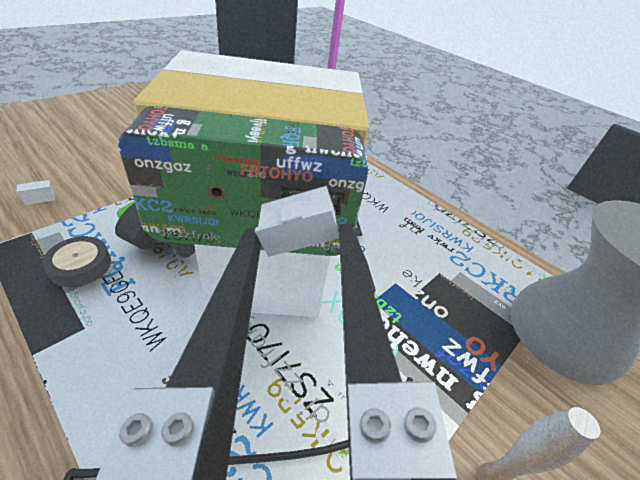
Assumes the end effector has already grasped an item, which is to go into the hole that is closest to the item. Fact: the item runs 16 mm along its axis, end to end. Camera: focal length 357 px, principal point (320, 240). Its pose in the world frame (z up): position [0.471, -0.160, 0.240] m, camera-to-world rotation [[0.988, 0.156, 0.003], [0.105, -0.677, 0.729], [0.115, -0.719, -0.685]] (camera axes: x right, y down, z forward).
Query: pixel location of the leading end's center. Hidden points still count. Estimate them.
(298, 207)
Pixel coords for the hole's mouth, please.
(311, 201)
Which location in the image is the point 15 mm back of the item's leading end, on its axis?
(298, 232)
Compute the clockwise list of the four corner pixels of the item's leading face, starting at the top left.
(261, 204), (326, 185), (334, 210), (273, 227)
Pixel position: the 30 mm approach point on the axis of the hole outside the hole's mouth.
(309, 257)
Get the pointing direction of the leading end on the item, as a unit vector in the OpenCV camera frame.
[-0.04, -0.61, 0.79]
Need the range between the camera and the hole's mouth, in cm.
13.8 cm
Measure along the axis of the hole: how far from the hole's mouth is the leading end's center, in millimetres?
8.1 mm
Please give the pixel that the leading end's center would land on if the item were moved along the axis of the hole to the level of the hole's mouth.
(299, 194)
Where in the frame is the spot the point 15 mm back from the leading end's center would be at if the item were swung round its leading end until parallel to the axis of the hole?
(296, 235)
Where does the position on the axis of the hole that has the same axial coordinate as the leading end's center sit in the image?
(310, 214)
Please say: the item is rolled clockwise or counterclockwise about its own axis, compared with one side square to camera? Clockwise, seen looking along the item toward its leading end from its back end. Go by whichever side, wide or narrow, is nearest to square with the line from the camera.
Counterclockwise
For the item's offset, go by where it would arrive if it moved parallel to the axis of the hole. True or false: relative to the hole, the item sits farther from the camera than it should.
False
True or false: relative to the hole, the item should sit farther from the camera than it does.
True
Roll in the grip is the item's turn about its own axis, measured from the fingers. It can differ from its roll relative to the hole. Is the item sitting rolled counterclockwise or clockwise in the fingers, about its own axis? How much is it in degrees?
Counterclockwise, 13 degrees
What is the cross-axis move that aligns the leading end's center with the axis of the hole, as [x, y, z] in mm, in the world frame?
[4.7, 0.5, -2.9]
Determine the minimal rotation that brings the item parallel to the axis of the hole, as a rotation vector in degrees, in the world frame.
[6, 1, -2]
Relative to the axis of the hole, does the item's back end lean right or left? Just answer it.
Right
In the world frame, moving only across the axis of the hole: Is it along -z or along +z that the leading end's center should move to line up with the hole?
-z
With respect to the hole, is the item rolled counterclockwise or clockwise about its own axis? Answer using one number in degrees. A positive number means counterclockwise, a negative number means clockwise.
23
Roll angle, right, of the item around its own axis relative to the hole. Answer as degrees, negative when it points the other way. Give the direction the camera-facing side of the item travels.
-23
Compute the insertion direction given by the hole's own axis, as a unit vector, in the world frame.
[-0.10, 1.00, 0.00]
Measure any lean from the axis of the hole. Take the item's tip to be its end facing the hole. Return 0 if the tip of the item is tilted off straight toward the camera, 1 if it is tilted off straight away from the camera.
1
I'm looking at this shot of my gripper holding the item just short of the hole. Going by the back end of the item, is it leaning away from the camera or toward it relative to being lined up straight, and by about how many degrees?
Toward the camera, 6°
